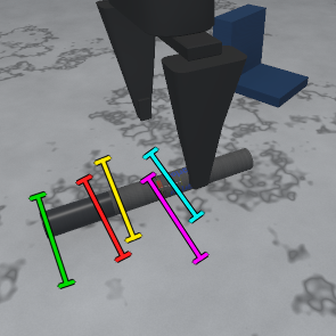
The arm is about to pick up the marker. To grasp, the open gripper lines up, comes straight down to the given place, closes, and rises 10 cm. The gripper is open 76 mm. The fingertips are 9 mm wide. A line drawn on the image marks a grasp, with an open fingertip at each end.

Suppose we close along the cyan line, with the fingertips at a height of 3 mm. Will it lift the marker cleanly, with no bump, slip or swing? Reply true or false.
true
